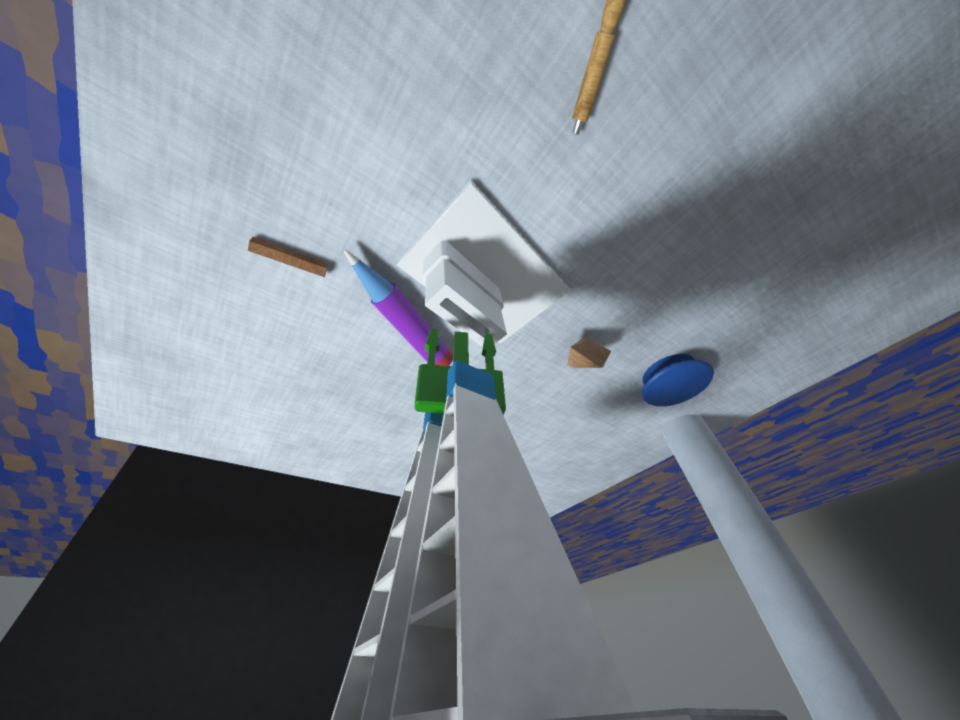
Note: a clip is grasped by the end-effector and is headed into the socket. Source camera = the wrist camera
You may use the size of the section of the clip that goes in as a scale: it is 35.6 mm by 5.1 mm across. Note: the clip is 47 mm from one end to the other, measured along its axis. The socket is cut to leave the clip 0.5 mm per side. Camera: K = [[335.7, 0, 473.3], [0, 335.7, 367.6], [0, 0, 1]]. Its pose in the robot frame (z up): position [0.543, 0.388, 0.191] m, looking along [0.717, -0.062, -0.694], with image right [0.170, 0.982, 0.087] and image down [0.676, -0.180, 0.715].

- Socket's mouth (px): [468, 320]
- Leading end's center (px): [461, 334]
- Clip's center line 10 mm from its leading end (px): [460, 348]
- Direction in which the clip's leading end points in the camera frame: [-0.02, -0.76, 0.65]
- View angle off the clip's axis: 44°
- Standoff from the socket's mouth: 0.0069 m
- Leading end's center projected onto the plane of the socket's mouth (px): [460, 326]

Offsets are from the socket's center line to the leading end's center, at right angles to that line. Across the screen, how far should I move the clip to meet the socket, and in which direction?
4.6 mm to the right

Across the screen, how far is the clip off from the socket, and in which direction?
4.6 mm to the left

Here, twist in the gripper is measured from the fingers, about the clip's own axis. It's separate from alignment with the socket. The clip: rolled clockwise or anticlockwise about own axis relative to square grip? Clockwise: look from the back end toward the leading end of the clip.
Anticlockwise

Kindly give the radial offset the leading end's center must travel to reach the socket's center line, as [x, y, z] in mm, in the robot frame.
[-3.0, 4.9, 0.0]

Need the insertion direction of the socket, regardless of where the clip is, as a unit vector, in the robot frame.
[0.00, 0.00, -1.00]

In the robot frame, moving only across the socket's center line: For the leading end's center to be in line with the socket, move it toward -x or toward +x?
-x

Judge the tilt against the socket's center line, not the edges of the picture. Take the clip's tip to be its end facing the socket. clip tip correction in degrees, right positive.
-4

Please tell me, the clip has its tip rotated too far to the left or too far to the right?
Too far to the right.

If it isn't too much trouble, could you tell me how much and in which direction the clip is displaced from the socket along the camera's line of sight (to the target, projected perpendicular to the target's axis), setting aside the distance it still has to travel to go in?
3.5 mm away from the camera

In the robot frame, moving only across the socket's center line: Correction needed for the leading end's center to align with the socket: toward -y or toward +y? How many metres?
0.0049 m +y

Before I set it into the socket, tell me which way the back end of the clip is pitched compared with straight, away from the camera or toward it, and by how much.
Away from the camera by 4°

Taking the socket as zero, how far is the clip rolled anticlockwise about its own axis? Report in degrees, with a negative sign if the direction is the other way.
37

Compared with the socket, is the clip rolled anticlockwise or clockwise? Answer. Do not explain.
Anticlockwise
